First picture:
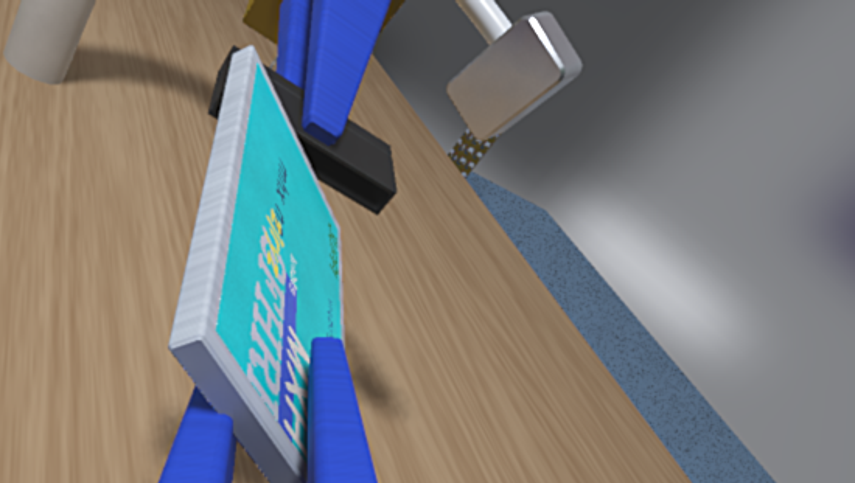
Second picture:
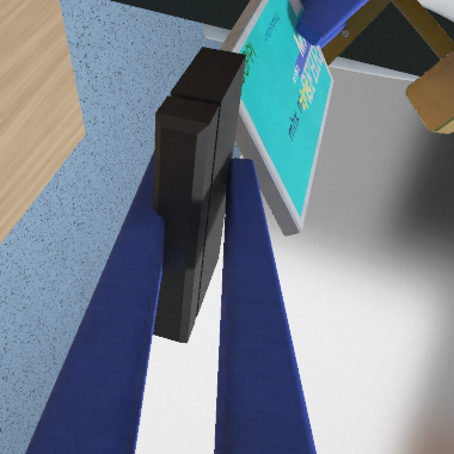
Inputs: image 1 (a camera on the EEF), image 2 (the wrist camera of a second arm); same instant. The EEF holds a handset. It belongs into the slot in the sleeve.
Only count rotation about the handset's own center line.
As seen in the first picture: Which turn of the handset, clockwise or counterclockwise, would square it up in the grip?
clockwise
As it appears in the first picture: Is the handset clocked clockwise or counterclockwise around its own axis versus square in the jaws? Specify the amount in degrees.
28° counterclockwise
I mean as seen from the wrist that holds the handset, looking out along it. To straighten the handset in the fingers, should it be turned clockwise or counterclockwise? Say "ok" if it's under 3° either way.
clockwise
